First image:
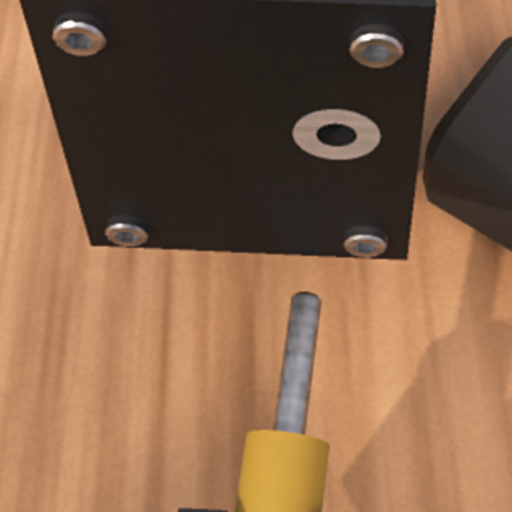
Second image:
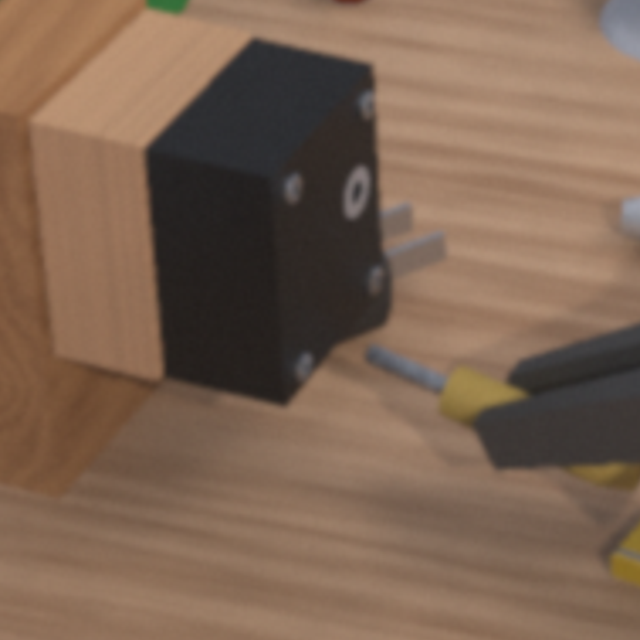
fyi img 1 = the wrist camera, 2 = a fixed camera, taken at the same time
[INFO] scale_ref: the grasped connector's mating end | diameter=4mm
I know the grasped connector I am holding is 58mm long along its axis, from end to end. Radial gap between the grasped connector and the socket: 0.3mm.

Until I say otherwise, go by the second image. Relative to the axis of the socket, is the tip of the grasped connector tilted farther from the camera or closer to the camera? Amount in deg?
Closer, 3°

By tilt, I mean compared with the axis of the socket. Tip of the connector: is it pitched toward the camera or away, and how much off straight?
Toward, 3°

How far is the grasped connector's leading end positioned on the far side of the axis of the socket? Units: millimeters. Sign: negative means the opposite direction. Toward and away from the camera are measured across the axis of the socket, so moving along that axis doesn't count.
17.9

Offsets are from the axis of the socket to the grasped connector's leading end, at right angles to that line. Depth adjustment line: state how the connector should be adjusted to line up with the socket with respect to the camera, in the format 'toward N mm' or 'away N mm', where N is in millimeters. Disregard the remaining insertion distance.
toward 17.9 mm

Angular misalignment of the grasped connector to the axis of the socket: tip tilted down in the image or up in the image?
Up

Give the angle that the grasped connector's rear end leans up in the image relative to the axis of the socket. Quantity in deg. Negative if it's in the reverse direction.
-10
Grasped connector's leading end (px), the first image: (307, 294)
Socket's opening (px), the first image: (336, 134)
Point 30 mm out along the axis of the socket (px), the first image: (323, 404)
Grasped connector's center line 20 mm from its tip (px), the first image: (285, 457)
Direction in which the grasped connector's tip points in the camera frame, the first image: [0.12, -0.83, 0.54]
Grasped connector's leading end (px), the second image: (367, 352)
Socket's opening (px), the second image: (356, 192)
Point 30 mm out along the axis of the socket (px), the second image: (507, 227)
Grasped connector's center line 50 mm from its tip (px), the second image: (603, 459)
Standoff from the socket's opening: 2.4 mm
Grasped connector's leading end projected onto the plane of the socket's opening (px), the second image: (355, 349)
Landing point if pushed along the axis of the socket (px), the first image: (308, 278)
